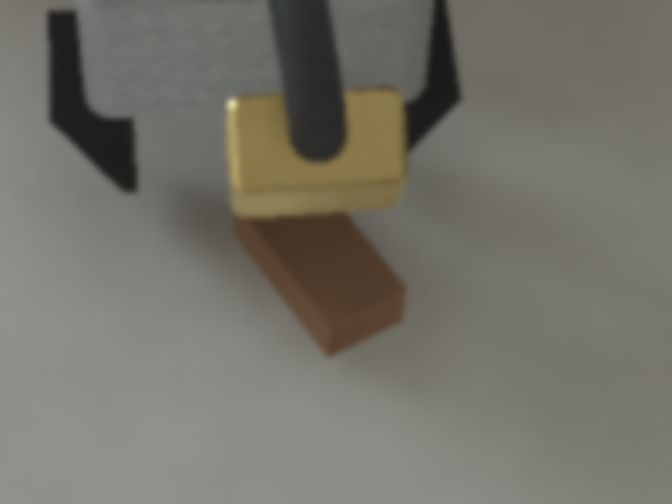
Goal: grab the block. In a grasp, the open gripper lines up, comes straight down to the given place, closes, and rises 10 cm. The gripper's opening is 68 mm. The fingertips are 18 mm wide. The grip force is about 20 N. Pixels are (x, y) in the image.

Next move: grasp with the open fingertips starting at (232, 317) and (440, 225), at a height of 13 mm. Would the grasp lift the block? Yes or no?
Yes
